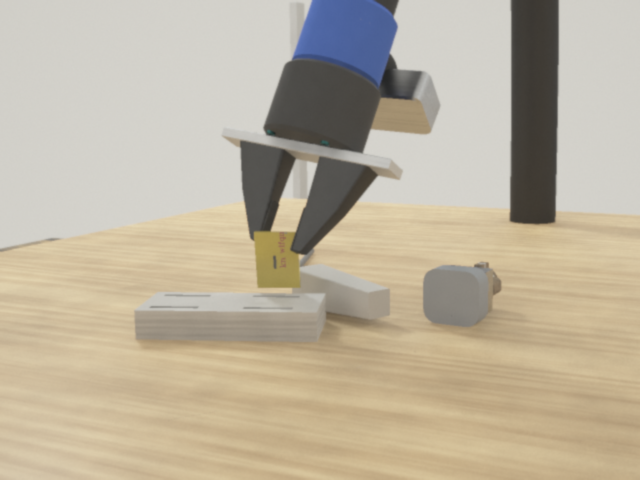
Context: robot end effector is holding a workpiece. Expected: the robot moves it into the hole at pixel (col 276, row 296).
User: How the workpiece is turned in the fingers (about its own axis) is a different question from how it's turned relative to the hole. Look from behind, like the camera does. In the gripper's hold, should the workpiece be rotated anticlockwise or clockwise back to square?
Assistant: It should be rotated clockwise by 22 degrees.
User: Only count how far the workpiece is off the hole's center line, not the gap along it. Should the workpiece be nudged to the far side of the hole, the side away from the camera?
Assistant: No
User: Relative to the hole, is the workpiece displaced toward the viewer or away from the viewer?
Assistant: Away from the viewer
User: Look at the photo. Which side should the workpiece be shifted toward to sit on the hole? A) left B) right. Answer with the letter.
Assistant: A
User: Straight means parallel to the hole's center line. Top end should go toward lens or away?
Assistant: away
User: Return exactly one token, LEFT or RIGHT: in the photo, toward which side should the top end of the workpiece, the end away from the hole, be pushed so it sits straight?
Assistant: RIGHT
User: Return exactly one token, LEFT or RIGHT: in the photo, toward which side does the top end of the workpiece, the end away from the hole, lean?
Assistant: LEFT
